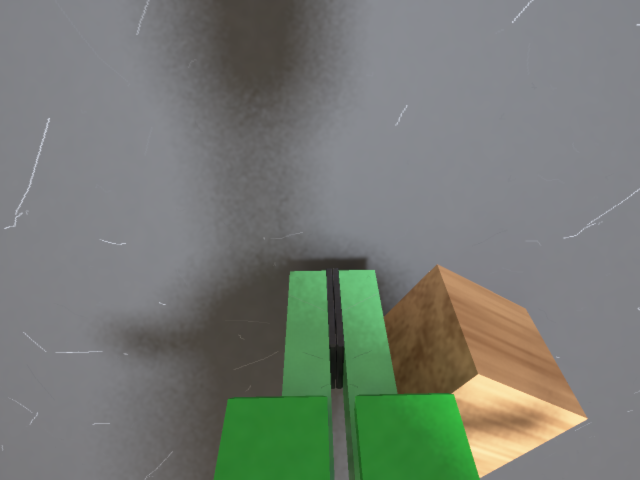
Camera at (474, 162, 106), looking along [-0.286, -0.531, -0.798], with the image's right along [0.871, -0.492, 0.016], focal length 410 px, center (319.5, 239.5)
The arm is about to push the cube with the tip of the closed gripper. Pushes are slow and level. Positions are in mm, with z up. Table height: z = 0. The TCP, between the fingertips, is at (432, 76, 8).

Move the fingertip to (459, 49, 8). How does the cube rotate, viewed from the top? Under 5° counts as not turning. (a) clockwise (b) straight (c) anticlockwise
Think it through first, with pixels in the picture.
The push goes from (331, 289) to (438, 310).
In the picture, it goes mostly right.
The center of mass is at (459, 371). Projected to the push's height, it's at (448, 339).
The push's line passes above the center of mass.
Pushing right, above the center of mass, turns it clockwise.
Answer: a
